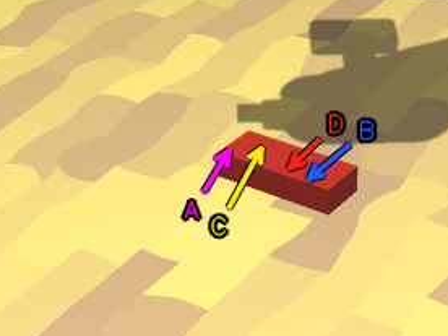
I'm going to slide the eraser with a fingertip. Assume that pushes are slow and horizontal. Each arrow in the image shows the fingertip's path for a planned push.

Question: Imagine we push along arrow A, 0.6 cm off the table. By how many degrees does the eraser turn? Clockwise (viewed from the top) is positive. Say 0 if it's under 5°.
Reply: 33
